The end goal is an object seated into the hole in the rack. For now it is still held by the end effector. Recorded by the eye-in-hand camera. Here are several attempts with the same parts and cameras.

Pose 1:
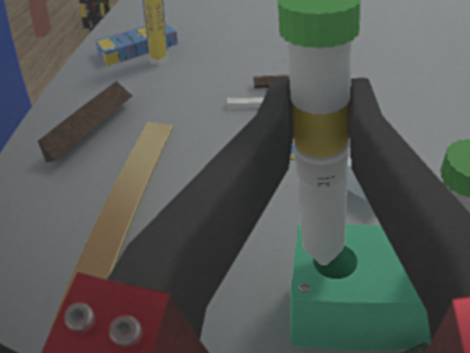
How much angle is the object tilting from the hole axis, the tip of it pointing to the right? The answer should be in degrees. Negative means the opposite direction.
5

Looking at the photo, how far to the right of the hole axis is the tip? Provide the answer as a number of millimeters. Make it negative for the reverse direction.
-4.6

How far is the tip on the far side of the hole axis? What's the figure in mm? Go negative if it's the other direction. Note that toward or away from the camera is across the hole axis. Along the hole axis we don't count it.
-1.3
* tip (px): (324, 261)

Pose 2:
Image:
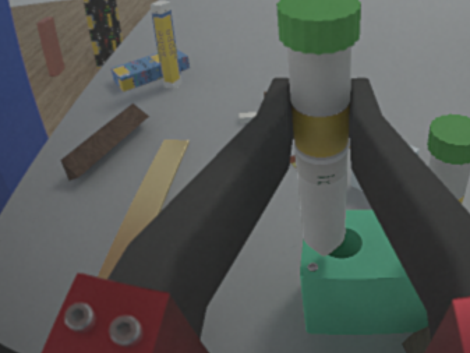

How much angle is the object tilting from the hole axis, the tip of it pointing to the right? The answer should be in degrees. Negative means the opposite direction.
0

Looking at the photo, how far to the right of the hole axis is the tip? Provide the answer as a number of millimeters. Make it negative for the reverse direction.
-7.5

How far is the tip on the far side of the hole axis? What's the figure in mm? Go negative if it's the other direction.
-8.2
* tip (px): (324, 251)

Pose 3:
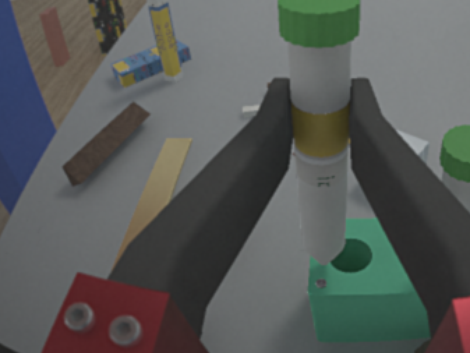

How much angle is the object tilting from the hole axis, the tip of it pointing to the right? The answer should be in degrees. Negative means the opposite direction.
-2

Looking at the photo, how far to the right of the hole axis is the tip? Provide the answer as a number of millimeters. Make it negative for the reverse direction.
-11.2

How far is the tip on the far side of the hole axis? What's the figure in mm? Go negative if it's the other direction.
-4.2
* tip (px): (324, 261)

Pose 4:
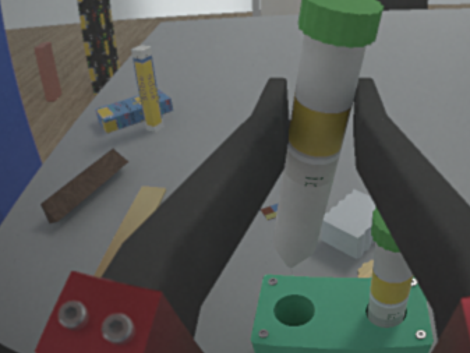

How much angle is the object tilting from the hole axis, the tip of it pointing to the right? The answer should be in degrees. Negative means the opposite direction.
-9

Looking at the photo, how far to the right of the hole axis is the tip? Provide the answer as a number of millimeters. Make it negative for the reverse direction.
0.7

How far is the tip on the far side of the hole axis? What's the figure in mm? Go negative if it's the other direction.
4.5
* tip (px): (290, 263)

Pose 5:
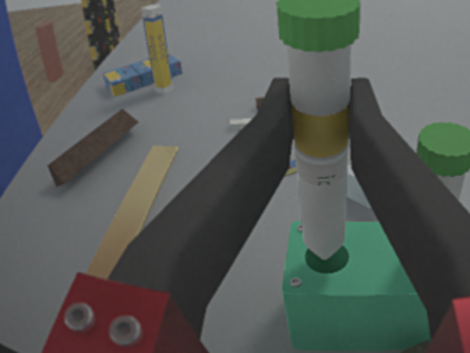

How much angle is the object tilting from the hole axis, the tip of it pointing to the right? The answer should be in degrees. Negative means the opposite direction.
0

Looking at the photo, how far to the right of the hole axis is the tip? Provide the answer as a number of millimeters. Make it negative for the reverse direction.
-0.9

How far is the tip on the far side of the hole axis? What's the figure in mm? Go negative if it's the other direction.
0.4
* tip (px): (324, 255)

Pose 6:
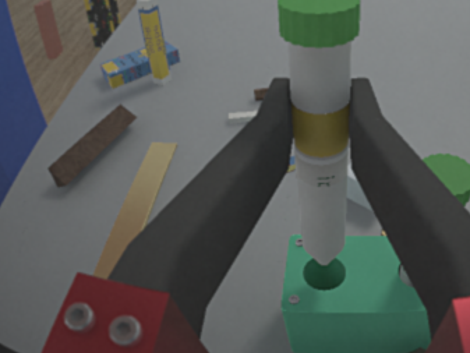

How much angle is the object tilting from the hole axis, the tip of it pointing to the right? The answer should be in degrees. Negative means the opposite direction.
0

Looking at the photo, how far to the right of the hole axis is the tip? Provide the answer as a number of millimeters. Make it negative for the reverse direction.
0.0

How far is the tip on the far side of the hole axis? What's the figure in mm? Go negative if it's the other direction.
0.0
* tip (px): (324, 261)

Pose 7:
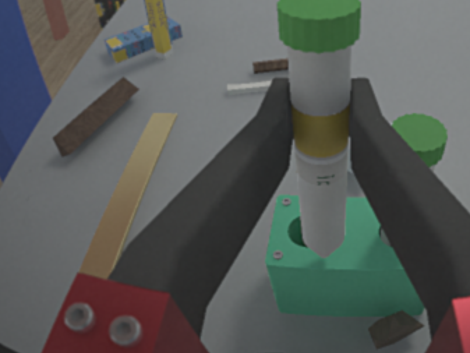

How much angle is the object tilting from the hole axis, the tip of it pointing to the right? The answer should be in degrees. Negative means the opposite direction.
0

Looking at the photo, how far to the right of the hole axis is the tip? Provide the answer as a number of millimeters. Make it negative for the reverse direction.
6.4

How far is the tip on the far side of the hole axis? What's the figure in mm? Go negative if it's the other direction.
-15.4
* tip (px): (324, 253)

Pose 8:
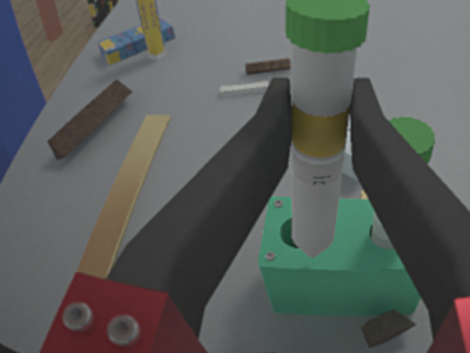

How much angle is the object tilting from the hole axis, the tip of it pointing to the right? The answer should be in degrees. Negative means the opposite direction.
-4

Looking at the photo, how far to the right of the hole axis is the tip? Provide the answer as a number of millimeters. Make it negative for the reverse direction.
4.4

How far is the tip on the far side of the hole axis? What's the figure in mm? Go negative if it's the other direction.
-16.6
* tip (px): (312, 253)
